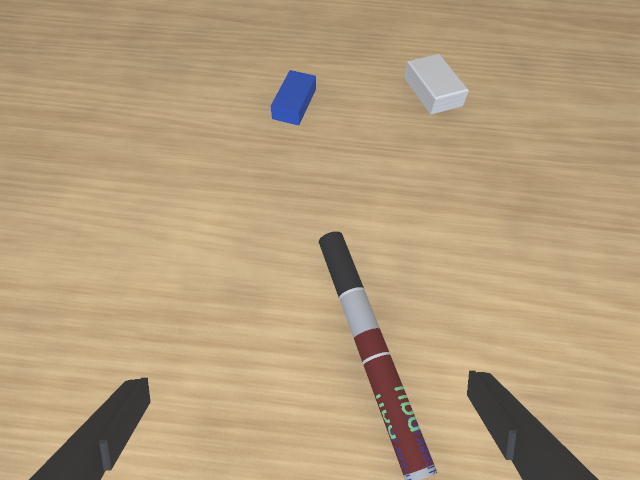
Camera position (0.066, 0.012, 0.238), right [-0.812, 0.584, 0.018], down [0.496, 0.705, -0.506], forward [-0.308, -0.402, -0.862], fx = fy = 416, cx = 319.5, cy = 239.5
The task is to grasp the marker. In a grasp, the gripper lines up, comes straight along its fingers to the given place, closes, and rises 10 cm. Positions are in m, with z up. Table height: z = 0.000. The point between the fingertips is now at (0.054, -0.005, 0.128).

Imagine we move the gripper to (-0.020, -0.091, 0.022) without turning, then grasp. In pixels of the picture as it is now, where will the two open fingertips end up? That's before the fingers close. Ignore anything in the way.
(262, 230) and (394, 229)

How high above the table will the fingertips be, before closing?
0.022 m

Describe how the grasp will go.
The fingers miss it, and close on air.

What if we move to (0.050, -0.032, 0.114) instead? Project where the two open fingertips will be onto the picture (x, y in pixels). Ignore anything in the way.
(139, 317) and (400, 312)

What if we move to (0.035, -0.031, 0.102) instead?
(193, 306) and (427, 302)

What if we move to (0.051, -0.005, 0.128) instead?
(160, 382) and (475, 375)

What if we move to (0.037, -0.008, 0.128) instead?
(203, 342) and (502, 336)
